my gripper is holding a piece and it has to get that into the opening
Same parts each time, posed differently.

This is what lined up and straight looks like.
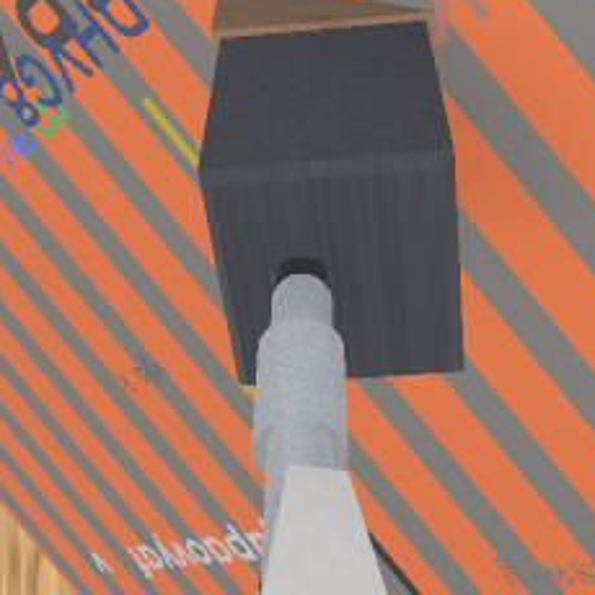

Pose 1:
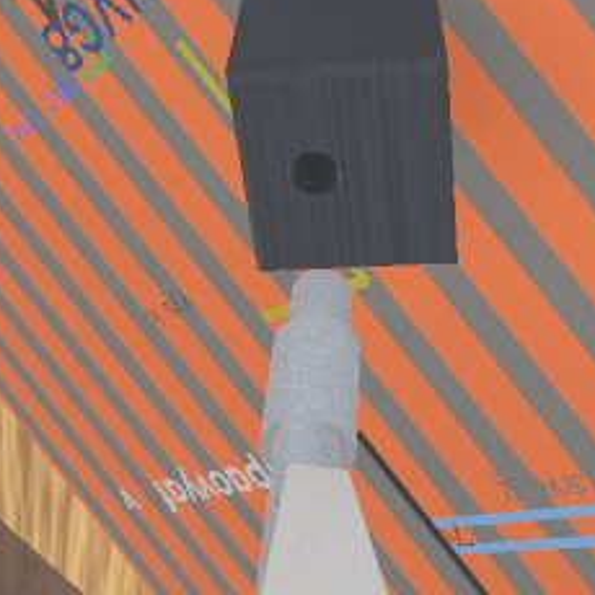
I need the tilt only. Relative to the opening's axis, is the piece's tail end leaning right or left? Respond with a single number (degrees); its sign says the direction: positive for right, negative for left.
-2
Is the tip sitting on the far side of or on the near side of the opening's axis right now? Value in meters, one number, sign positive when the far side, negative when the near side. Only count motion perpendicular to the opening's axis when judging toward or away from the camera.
0.0002
